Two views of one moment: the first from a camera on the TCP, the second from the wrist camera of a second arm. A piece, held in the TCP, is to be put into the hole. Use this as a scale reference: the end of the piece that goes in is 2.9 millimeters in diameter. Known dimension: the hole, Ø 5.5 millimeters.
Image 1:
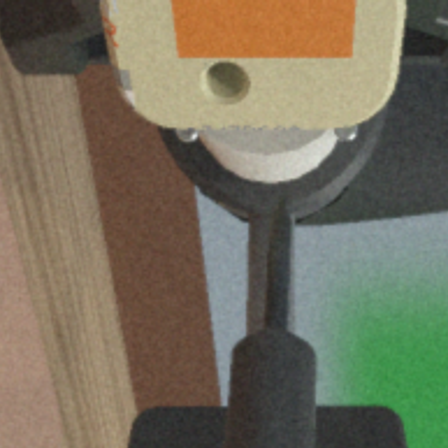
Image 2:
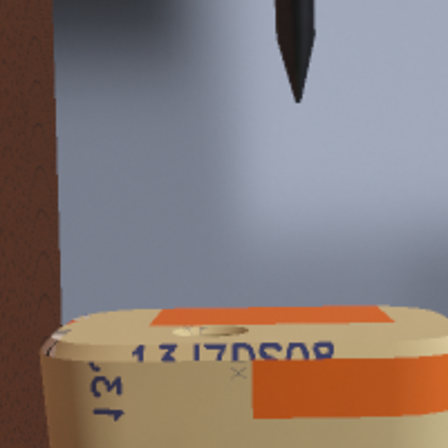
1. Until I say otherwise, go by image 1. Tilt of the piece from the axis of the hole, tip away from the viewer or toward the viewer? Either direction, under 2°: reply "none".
none
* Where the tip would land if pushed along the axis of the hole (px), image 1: (281,103)
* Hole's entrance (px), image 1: (225,83)
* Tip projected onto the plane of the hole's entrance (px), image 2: (298,335)
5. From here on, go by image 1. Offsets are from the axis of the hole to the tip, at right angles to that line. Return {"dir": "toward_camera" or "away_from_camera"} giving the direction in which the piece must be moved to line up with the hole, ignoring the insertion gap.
{"dir": "toward_camera"}
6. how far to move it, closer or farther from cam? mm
closer, 2.8 mm
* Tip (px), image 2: (298,102)
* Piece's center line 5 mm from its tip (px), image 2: (295,28)
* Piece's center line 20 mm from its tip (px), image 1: (275,321)
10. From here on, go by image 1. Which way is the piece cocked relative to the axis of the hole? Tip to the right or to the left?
Right
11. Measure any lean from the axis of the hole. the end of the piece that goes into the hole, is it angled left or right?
right
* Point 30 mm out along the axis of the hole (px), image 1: (219,251)
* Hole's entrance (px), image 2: (210,331)
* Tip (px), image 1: (282,197)
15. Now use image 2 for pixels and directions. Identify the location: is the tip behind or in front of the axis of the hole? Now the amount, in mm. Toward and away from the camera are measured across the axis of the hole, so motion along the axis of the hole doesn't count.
3.2 mm in front
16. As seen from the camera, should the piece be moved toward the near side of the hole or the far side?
far
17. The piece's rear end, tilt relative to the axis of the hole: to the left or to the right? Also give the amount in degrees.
2° left
